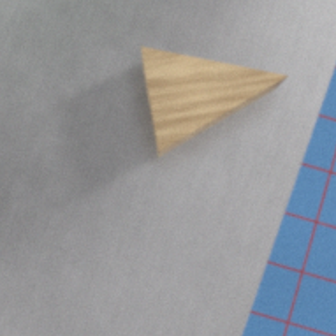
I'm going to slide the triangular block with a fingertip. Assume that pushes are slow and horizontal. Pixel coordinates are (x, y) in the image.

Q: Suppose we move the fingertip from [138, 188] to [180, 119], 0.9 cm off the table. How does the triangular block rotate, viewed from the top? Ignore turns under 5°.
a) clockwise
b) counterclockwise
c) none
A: c
